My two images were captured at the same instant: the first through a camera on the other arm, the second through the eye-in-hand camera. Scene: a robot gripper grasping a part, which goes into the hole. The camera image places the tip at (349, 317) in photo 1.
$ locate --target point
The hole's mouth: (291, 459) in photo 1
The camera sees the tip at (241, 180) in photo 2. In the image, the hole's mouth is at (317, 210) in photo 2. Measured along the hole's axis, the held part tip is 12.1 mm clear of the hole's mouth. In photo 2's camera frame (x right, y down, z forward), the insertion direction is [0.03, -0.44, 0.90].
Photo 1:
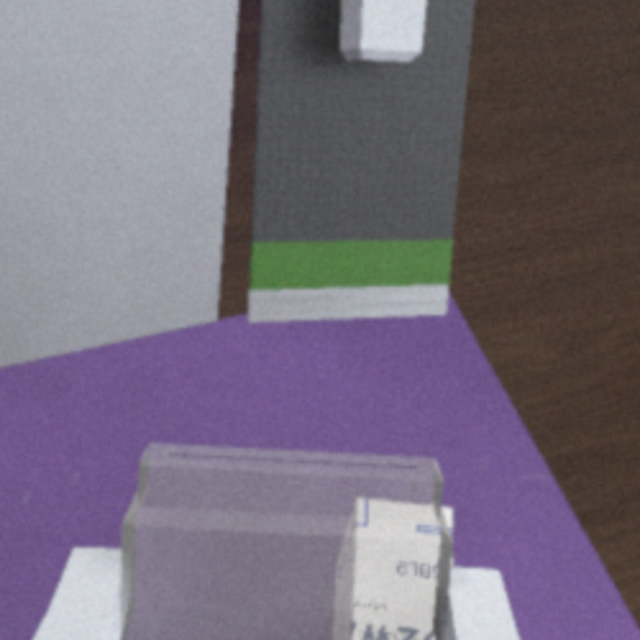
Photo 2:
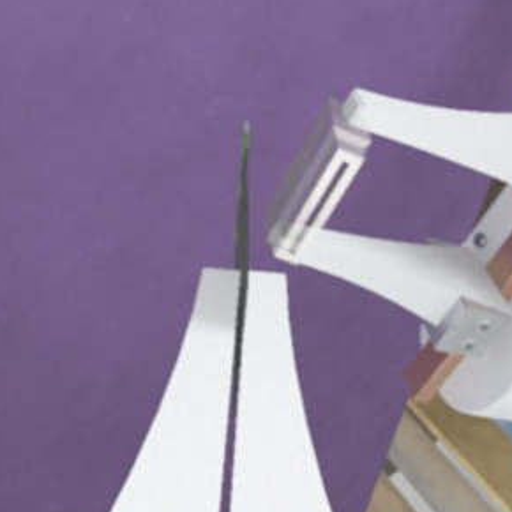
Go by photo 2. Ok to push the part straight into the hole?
No. Swing the part's tail end 3 degrees left, pivoting on its tip. Roll it 21 degrees clockwise, as seen from its tail end. Shift the part 16 mm right and 15 mm farther from the camera. Then push it straight in.
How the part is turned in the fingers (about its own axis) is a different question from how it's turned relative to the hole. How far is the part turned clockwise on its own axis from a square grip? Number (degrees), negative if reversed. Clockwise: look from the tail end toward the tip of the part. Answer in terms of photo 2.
0
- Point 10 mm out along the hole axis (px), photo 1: (296, 372)
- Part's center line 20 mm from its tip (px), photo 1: (360, 160)
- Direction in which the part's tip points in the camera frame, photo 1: [-0.05, 0.96, 0.27]
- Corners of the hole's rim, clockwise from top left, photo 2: (343, 161), (349, 164), (293, 255), (287, 252)
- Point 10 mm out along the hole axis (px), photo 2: (319, 235)
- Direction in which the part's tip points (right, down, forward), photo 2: [-0.01, -0.45, 0.89]
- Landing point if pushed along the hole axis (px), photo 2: (244, 151)
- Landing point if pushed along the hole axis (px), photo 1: (344, 407)
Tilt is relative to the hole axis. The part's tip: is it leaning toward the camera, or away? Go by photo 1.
away
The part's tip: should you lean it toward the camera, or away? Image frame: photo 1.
toward
